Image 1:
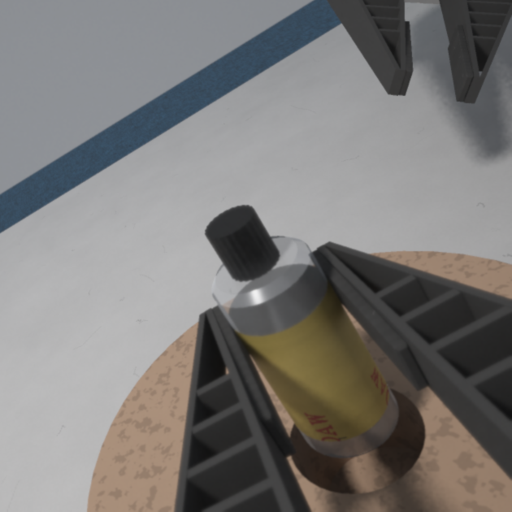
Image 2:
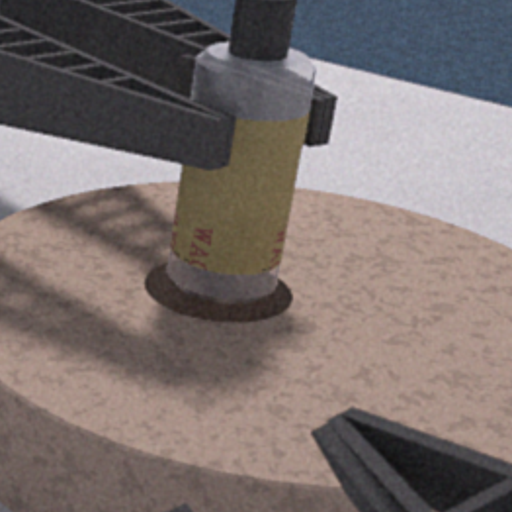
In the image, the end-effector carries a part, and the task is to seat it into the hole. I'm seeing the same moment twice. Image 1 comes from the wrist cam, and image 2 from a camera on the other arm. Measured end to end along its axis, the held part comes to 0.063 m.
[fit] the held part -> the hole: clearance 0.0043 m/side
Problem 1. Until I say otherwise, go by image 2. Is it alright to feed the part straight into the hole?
Yes. It's lined up and straight, so slide it straight in.
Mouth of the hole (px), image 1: [353, 434]
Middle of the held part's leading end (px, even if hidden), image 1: [351, 421]
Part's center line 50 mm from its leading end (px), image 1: [256, 266]
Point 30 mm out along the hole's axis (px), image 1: [303, 343]
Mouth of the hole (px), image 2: [217, 288]
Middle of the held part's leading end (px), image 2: [220, 283]
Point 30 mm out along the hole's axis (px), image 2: [234, 160]
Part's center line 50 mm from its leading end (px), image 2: [256, 58]
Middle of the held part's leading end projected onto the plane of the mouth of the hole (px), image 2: [219, 292]
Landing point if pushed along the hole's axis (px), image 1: [354, 427]
